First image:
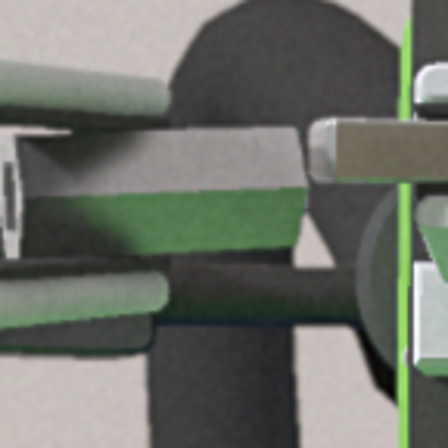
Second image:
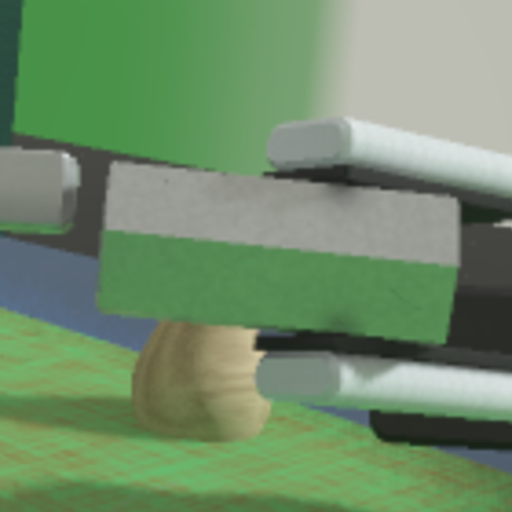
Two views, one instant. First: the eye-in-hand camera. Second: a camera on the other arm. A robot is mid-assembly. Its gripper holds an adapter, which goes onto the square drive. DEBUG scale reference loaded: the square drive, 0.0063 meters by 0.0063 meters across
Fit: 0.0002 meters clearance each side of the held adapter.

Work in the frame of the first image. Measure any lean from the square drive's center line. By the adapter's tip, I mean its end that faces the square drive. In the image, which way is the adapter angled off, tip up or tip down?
Tip up
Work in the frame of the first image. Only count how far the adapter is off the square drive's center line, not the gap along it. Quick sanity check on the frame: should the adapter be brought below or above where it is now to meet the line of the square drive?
Above
